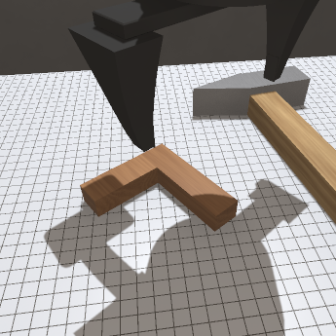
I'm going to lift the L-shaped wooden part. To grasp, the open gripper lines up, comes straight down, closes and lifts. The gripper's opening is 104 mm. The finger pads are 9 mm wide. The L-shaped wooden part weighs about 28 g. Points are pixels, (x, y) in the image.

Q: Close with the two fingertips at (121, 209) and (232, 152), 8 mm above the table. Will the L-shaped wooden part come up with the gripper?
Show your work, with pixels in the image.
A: Way in: clear.
The fingers overlap it by 8 mm from their tips.
Width at the pads: 20 mm
Once gripped, the pads press on it head-on.
Weight: about 28 g
Center of mass: (160, 183), 15 mm horizontally from the middle of where it's gripped
The pads can hold that.
Answer: Yes.
